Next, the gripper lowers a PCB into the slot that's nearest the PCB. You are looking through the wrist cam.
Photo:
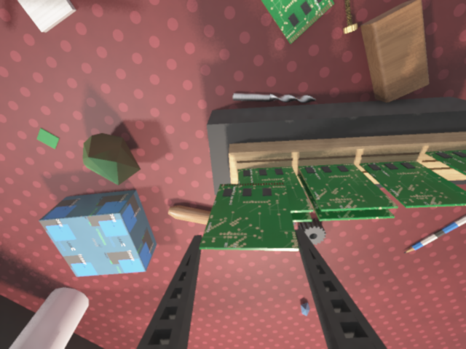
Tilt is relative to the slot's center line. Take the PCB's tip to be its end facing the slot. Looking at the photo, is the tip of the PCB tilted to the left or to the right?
To the right.
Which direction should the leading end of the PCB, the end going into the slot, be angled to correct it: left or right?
left
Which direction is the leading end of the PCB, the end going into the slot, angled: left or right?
right
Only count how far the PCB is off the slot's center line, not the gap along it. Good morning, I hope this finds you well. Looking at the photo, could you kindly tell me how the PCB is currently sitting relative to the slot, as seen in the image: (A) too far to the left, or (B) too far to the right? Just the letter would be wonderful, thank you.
A
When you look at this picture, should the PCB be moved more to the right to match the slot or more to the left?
right
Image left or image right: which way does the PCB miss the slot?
Image left
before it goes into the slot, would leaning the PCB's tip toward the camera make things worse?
no
